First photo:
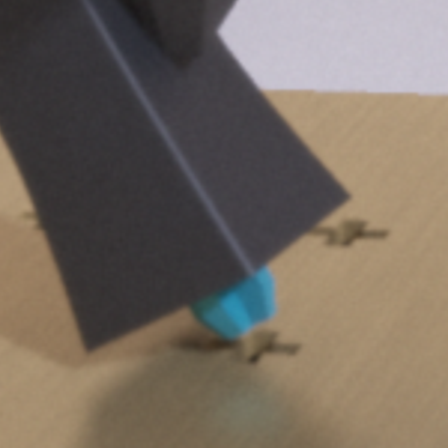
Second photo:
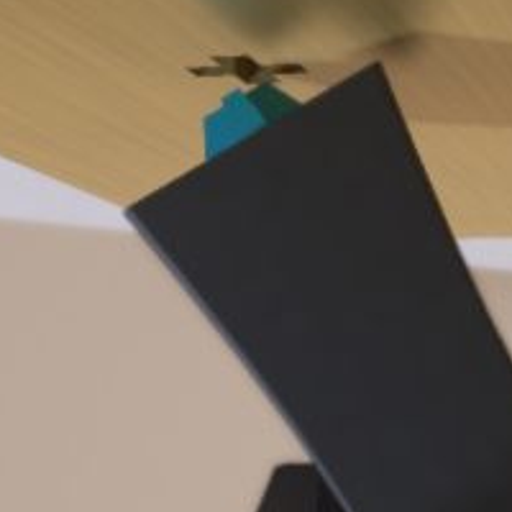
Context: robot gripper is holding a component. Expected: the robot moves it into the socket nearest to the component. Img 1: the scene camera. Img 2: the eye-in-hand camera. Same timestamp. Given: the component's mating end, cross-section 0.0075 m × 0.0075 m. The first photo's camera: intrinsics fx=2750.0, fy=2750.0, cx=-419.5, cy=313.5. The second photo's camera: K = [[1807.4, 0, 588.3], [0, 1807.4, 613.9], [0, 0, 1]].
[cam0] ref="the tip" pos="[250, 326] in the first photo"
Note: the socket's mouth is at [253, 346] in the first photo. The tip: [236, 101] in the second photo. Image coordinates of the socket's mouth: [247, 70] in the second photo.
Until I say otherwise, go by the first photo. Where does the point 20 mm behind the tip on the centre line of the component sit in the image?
[133, 126]
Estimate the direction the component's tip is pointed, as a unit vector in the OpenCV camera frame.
[0.50, 0.87, -0.01]
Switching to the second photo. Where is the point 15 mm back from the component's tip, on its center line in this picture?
[350, 296]
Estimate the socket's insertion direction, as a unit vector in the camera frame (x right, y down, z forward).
[0.00, -1.00, -0.06]
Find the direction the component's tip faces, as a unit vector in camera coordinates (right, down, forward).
[-0.50, -0.86, -0.05]
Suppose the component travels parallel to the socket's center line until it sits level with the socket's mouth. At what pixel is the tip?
[236, 64]
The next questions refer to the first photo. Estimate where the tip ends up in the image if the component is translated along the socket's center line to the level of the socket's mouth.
[251, 353]
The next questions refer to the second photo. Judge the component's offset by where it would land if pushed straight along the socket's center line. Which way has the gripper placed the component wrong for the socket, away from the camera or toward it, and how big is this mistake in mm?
Toward the camera, 1 mm.
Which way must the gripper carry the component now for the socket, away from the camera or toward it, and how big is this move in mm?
Away from the camera, 1 mm.
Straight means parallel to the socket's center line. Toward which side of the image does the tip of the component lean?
Left
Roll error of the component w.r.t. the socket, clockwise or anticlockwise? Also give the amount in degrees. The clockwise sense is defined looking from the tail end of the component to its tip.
Clockwise, 9°
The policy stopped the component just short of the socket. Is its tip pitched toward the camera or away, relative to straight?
Its tip is pitched away from the camera.
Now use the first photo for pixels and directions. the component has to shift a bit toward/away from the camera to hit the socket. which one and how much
away, 2 mm
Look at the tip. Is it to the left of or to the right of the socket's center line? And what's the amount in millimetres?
0 mm
